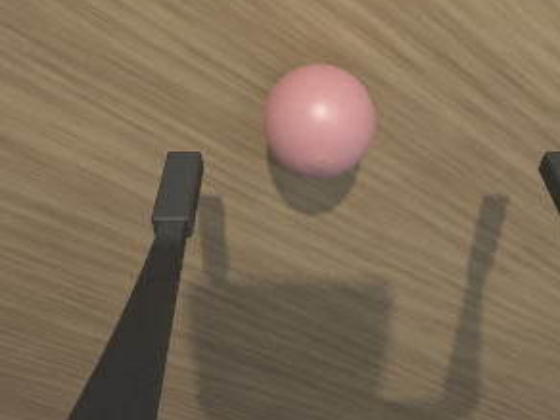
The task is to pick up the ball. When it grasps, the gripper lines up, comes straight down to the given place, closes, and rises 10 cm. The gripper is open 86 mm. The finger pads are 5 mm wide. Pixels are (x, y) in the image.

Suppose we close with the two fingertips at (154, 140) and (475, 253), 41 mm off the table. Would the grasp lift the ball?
No.
